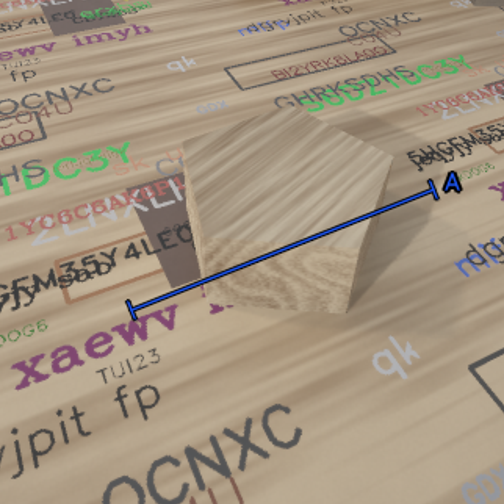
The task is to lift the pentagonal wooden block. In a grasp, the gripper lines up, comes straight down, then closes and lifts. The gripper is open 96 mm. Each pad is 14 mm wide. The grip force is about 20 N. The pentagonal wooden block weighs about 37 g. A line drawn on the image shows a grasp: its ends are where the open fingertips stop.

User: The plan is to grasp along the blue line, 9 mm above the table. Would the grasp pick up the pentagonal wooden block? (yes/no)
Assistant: yes
